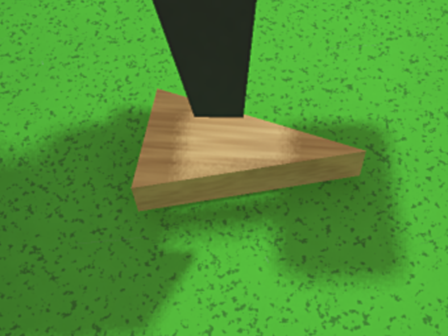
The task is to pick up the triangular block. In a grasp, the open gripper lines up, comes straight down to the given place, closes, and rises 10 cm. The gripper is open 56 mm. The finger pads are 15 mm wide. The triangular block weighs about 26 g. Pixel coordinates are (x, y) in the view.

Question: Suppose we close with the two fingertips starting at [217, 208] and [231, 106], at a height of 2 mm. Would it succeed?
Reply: Yes
